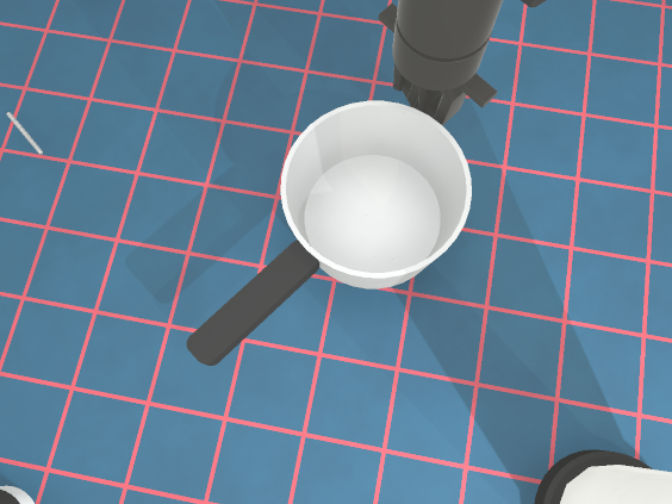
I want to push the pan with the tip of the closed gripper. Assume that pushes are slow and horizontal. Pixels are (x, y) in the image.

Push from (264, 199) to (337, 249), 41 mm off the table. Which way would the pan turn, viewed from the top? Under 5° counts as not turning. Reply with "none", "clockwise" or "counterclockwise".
counterclockwise

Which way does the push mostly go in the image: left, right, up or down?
right
